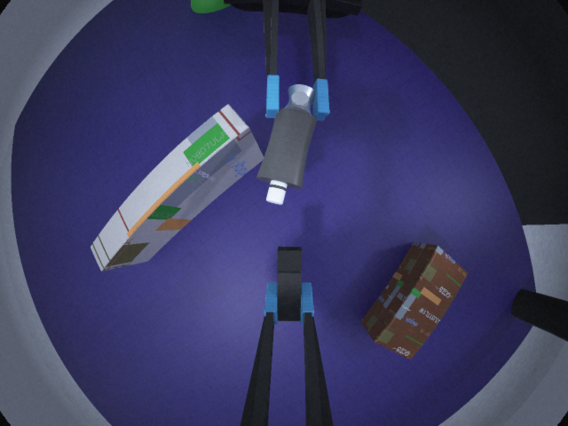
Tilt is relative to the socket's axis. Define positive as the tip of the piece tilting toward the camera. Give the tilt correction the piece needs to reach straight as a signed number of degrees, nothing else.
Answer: -10
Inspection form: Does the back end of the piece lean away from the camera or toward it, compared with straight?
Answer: The back end leans 10° away from the camera.
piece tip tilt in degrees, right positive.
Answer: -13
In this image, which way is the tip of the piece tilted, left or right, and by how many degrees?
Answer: Left, 13 degrees
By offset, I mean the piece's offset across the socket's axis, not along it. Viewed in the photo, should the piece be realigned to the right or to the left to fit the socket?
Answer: Right
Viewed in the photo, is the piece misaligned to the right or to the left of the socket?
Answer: Left
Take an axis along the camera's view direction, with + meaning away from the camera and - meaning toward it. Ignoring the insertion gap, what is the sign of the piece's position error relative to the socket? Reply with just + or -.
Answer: -
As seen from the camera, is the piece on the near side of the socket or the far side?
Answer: near
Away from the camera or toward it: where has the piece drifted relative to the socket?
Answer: Toward it
